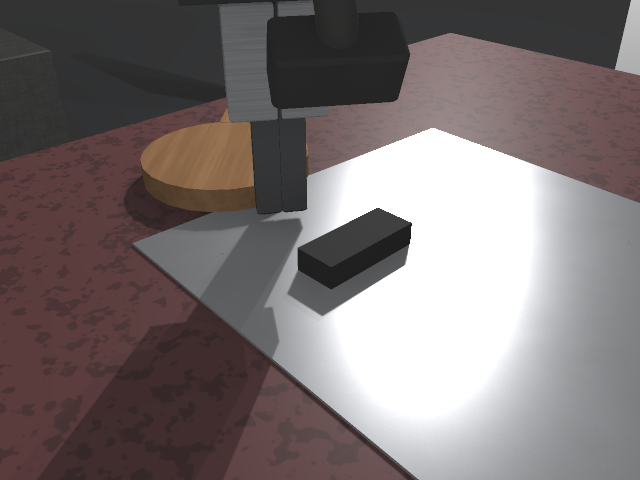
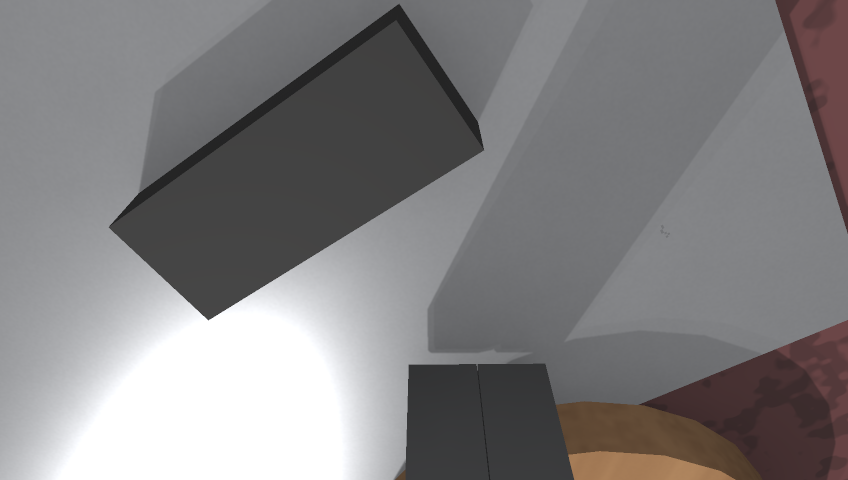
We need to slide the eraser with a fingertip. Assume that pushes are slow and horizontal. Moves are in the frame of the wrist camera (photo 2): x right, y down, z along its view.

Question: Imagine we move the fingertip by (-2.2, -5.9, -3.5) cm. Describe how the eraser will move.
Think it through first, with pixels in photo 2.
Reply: The push goes from (475, 377) to (350, 36).
In photo 2, it goes mostly up.
The center of mass is at (296, 173). Projected to the push's height, it's at (298, 169).
The push's line passes right of the center of mass.
Pushing up, right of the center of mass, turns it counterclockwise.
Answer: It slides, and turns counterclockwise by about 50° (seen from above).

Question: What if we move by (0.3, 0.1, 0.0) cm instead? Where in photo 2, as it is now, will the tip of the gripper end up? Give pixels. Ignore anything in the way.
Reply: (489, 384)

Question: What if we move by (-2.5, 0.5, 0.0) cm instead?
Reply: (354, 403)
